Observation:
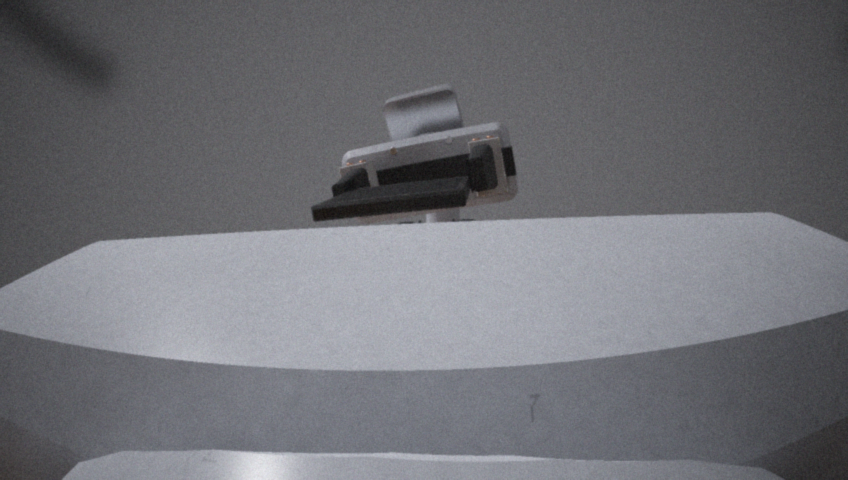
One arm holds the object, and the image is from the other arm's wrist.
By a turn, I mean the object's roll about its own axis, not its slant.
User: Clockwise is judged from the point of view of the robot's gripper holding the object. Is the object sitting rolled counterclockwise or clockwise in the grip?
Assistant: Counterclockwise
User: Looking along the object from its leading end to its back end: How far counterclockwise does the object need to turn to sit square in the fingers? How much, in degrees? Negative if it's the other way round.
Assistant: 4
